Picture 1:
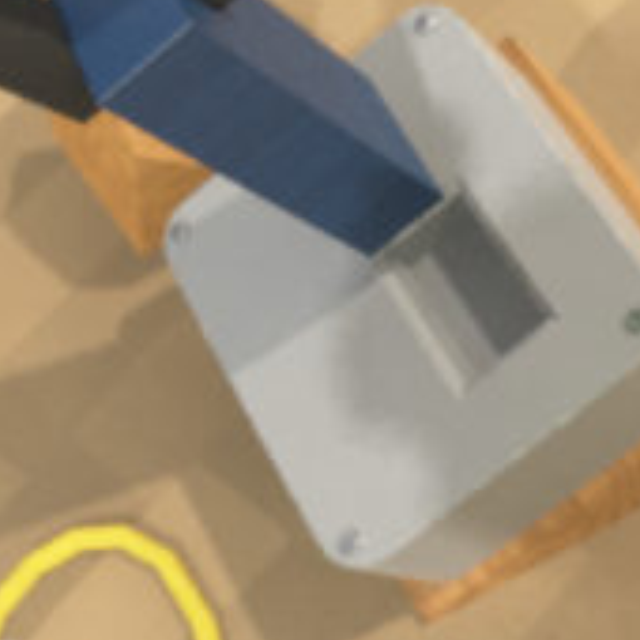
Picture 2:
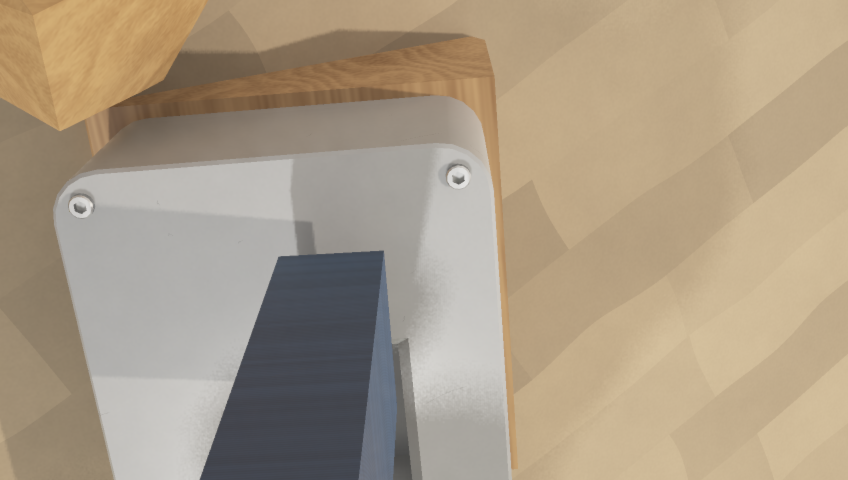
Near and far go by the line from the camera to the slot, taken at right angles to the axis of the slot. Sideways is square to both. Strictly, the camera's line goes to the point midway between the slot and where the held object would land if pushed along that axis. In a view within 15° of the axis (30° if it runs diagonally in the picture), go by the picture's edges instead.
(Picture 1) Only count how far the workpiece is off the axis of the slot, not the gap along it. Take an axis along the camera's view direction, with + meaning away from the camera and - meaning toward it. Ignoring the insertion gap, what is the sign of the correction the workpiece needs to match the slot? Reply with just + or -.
-
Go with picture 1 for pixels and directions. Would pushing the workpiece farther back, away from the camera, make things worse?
Yes
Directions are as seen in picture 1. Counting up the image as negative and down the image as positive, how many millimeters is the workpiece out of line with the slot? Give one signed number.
-8.9 mm
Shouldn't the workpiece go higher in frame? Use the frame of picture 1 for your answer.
No
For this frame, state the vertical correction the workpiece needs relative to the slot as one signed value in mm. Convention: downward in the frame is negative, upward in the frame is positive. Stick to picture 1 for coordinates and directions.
-8.9 mm
